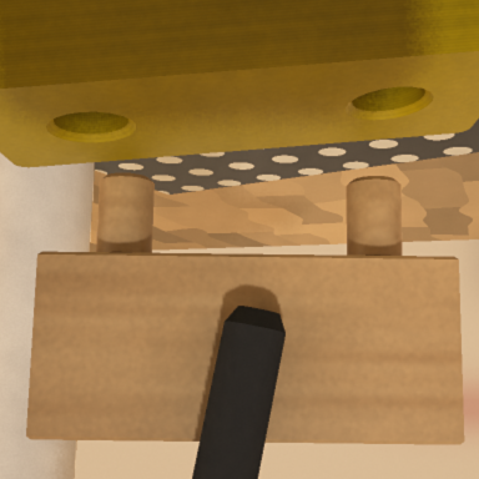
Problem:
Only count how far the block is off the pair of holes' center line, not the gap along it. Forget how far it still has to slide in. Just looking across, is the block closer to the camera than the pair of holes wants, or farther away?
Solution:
farther away
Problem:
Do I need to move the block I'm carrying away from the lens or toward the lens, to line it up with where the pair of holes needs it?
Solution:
I need to move it toward the lens.
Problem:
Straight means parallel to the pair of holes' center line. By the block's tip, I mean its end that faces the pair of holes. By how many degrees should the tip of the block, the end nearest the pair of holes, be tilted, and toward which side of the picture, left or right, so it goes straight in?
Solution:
6° to the left
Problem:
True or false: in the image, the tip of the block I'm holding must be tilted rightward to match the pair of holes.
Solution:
False
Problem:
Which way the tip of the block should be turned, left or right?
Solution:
It should be turned to the left.
